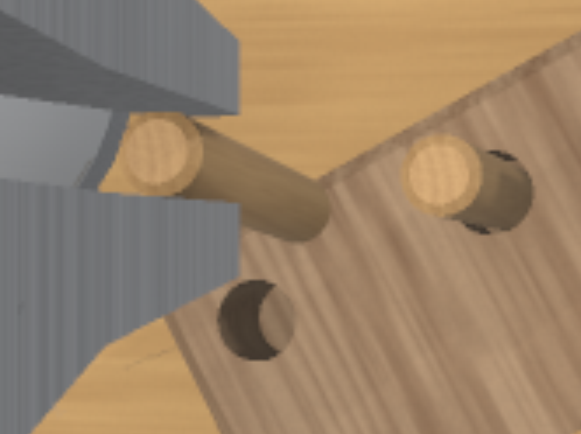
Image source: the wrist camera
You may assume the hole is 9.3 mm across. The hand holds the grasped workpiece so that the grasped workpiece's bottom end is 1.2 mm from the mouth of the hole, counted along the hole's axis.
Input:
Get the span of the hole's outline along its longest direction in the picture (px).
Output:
82 px
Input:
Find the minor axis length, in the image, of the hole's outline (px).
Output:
78 px
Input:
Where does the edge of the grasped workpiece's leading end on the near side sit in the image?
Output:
(323, 211)
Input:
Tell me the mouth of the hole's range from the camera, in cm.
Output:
19.7 cm
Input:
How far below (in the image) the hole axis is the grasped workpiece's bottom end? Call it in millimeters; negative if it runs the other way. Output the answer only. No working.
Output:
-12.6
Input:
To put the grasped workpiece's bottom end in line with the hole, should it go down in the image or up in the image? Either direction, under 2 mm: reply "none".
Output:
down
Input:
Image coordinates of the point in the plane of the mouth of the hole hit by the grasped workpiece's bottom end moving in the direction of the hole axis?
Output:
(302, 210)
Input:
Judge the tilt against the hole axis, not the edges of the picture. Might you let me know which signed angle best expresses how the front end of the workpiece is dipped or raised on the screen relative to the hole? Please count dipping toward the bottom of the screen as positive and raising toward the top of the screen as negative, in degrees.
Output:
+3°
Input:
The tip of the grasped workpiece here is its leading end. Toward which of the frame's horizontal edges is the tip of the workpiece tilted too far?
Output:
Toward the bottom edge
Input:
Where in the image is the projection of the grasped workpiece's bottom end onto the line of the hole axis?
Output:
(253, 320)
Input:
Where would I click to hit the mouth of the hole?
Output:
(256, 320)
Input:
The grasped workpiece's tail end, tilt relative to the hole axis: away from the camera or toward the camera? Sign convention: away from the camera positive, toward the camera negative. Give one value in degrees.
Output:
0
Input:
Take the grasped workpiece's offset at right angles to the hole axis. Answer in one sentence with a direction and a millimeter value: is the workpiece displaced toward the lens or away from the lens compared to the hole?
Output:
It is displaced 4.8 mm toward the lens.
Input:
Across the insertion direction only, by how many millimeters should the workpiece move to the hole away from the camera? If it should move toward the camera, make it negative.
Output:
+4.8 mm
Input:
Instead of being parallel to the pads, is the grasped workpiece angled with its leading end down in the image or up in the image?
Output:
down
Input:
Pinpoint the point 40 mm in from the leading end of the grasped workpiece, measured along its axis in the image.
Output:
(188, 164)
